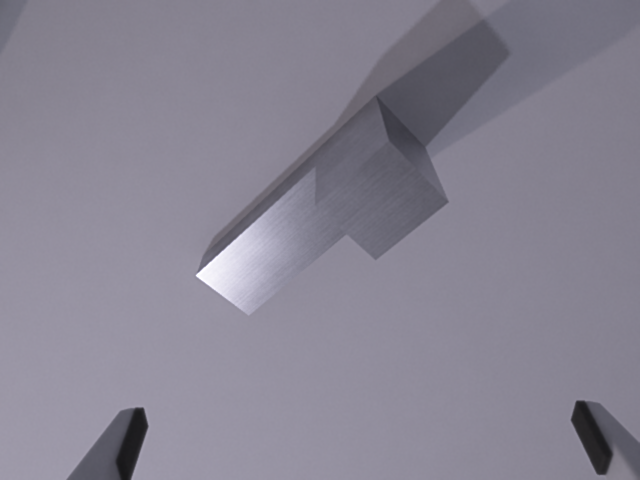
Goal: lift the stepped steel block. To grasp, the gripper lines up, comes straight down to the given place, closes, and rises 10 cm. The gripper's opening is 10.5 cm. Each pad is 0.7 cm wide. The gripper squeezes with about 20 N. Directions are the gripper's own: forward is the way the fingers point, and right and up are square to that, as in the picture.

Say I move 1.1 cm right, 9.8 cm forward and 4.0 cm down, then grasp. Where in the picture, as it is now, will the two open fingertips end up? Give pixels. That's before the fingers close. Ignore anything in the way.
(247, 306) and (492, 301)

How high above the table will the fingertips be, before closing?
2.5 cm

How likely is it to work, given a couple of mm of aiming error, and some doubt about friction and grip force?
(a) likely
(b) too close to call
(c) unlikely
c
